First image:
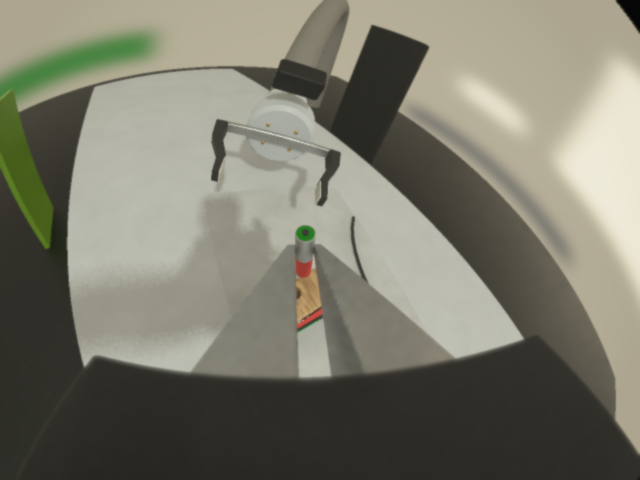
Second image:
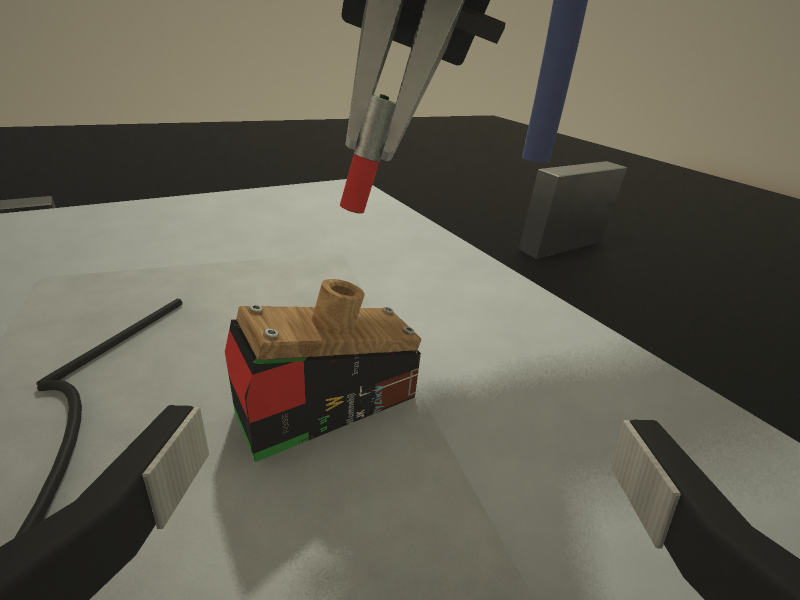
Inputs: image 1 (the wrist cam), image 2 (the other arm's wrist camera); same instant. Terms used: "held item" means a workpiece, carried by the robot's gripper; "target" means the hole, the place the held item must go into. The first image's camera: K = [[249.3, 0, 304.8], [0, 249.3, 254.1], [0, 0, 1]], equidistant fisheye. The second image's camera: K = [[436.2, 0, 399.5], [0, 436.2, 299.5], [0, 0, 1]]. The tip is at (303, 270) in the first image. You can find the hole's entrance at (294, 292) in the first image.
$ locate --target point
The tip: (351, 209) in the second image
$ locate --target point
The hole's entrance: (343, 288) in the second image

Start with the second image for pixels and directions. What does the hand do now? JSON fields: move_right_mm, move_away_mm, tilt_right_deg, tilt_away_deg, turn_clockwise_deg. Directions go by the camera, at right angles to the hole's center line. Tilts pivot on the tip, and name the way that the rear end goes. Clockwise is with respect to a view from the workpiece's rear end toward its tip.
{"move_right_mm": 6.3, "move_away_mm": 2.1, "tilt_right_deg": 0, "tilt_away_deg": 0, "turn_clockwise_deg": 0}
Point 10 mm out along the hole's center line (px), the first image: (293, 288)
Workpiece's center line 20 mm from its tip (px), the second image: (365, 161)
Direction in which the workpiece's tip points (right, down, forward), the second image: [-0.32, 0.88, 0.36]
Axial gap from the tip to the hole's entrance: 36.2 mm
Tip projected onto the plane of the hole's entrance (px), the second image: (329, 286)
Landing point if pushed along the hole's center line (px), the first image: (302, 290)

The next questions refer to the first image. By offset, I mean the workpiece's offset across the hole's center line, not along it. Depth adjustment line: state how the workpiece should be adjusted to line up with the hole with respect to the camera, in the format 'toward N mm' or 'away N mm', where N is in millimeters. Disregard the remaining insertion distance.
toward 2.4 mm

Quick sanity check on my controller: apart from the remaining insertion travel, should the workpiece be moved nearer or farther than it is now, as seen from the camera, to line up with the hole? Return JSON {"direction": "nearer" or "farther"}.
{"direction": "nearer"}
